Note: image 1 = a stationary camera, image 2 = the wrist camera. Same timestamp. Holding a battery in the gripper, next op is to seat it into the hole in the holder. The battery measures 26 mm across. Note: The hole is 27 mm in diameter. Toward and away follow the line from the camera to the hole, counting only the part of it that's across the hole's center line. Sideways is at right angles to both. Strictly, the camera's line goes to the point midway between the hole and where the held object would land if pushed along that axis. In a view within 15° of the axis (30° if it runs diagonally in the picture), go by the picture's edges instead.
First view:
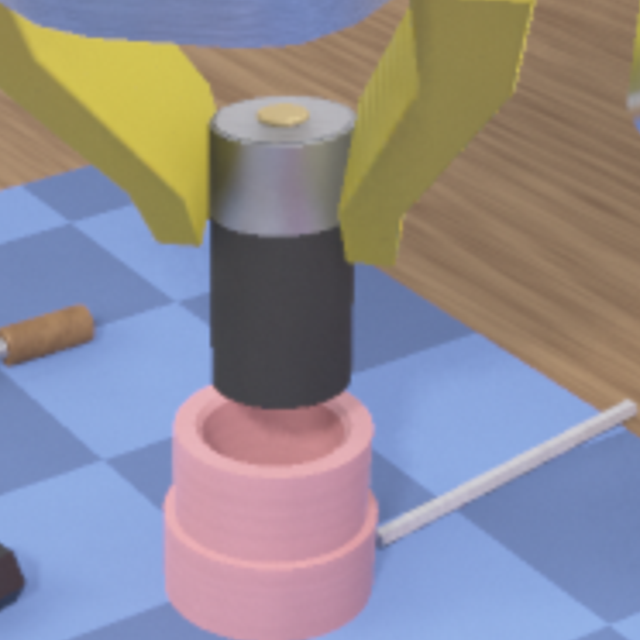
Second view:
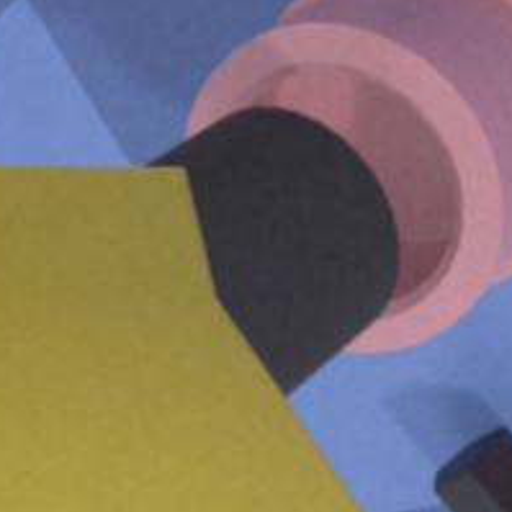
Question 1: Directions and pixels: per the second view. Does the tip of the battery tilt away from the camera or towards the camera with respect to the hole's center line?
Towards
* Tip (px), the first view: (281, 379)
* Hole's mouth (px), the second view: (329, 199)
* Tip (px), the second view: (287, 228)
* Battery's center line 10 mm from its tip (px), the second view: (227, 272)
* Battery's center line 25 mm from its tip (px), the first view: (281, 254)
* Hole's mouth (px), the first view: (273, 424)
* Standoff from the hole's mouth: 10.0 mm
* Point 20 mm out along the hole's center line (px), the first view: (276, 331)
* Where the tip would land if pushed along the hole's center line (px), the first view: (279, 425)
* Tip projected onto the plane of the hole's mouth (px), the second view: (334, 189)
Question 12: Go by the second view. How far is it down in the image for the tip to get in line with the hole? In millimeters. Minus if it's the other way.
+0.4
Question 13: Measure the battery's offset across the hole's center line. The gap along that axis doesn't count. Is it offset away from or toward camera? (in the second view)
Toward
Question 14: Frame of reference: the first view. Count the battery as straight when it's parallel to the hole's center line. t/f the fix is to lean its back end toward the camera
true
